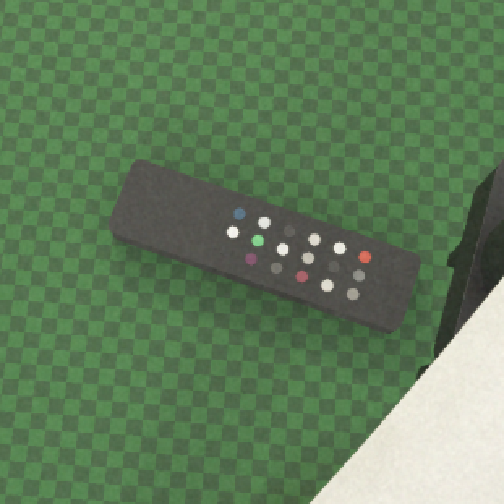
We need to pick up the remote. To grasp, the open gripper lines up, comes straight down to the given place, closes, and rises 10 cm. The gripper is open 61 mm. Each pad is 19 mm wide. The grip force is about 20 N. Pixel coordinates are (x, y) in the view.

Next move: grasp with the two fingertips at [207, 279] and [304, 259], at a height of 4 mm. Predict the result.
A finger hits the remote on the way in.
